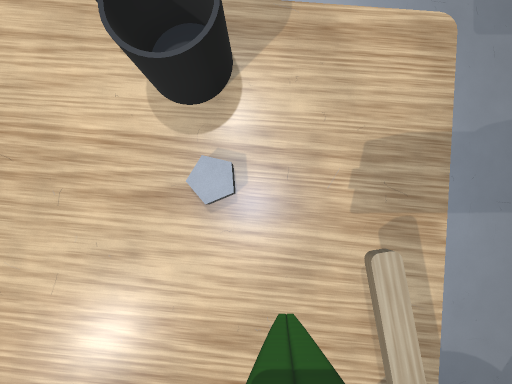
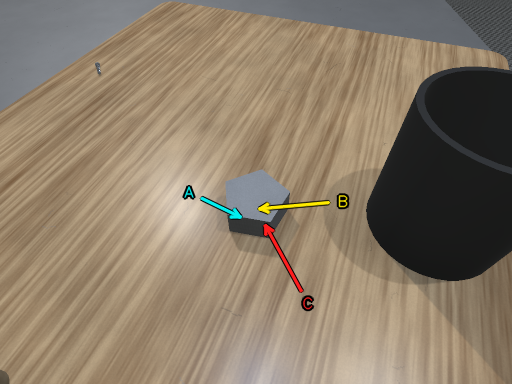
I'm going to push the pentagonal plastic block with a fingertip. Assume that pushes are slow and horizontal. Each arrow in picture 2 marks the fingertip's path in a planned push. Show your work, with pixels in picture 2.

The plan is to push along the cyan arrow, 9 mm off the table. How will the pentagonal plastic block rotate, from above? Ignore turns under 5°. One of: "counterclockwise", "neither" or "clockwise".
Center of mass: (255, 203)
Path: (201, 198) to (240, 216)
Looking along the push, its line passes 13 mm right of the center of mass.
Pushing on the right turns it counterclockwise.
Answer: counterclockwise
